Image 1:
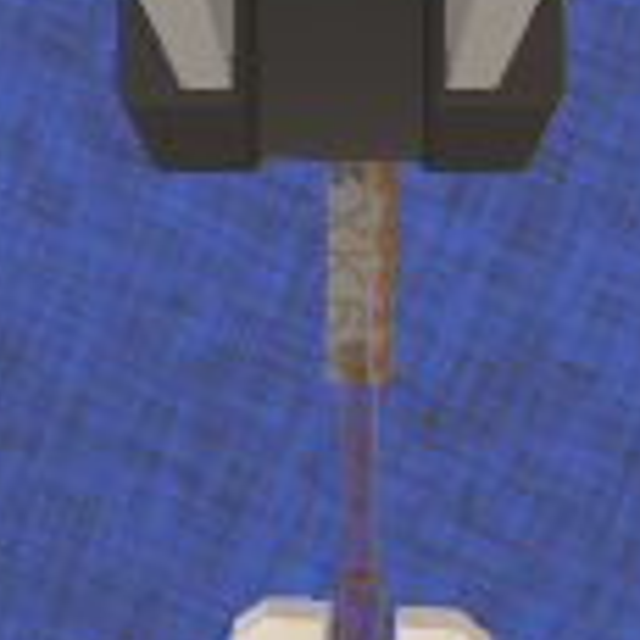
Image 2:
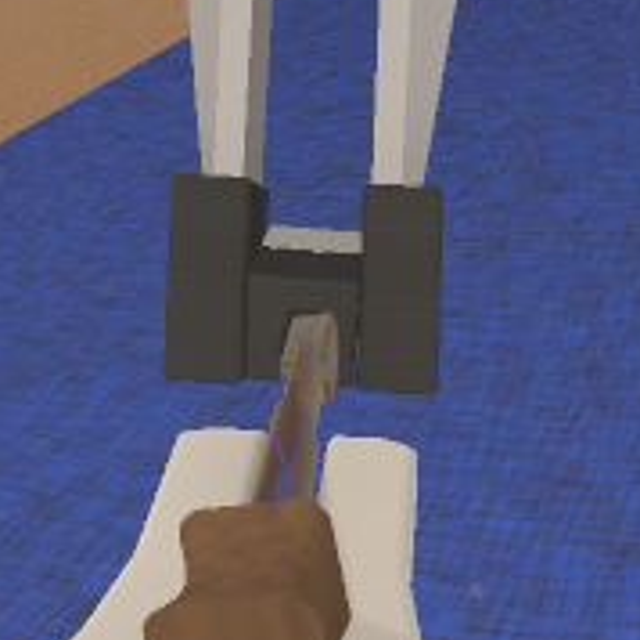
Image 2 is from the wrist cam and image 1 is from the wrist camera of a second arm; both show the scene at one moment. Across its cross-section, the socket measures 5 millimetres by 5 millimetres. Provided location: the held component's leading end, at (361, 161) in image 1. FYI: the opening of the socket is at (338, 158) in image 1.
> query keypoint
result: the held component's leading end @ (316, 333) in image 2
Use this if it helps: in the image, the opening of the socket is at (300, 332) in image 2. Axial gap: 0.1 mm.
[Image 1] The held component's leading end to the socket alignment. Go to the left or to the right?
Left

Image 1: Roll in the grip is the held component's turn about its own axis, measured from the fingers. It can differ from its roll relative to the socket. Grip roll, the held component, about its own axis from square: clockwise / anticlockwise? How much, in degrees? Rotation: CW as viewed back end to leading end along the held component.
Anticlockwise, 10 degrees

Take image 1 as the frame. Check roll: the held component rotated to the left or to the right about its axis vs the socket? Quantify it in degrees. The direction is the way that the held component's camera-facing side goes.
Left, 12 degrees

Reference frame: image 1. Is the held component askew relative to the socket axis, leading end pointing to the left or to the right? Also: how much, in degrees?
0 degrees

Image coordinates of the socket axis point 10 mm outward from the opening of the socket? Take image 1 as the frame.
(337, 293)

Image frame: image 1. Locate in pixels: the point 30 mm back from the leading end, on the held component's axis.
(357, 562)

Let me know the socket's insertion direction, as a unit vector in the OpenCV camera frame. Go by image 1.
[0.01, -1.00, -0.02]

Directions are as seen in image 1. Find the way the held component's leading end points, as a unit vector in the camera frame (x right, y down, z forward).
[0.01, -1.00, -0.02]

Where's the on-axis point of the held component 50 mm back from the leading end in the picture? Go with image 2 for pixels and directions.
(277, 529)

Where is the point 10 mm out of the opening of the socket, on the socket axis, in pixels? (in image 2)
(293, 360)

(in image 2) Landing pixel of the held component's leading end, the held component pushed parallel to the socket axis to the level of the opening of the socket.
(316, 333)

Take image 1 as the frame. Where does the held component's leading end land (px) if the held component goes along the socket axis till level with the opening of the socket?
(361, 159)

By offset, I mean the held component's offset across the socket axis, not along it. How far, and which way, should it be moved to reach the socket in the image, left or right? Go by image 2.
1.7 mm left

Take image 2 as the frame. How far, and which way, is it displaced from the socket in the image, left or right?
1.7 mm right
